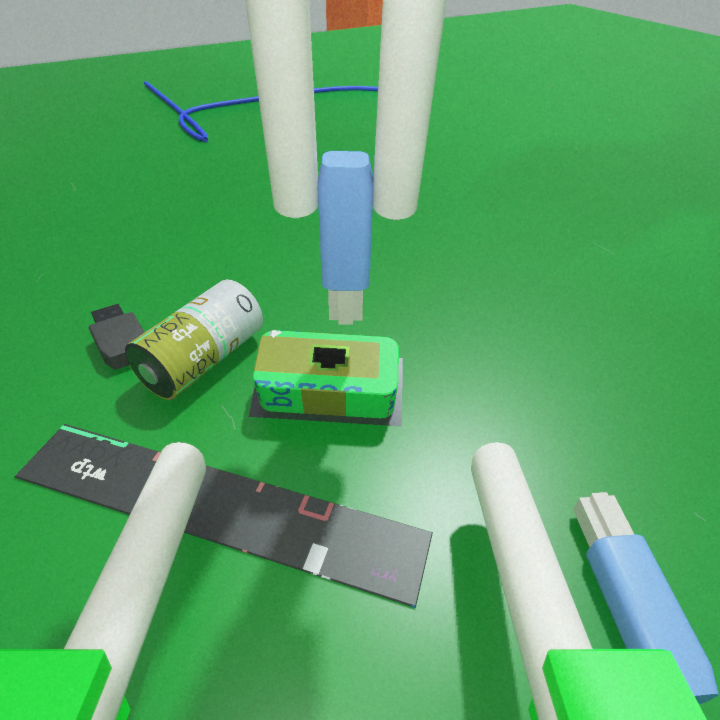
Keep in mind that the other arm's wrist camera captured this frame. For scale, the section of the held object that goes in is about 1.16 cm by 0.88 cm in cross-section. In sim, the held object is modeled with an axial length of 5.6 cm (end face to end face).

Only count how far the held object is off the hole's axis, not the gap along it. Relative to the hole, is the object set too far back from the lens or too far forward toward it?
Too far back from the lens, 7.9 mm.
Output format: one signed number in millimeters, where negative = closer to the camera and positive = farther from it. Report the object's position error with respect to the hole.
7.9
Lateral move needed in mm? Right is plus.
-6.3 mm
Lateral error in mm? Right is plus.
6.3 mm
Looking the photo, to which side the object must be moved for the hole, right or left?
Left
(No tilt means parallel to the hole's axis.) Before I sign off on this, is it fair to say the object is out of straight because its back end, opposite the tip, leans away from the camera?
Yes
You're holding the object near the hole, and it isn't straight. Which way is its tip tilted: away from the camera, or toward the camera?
toward
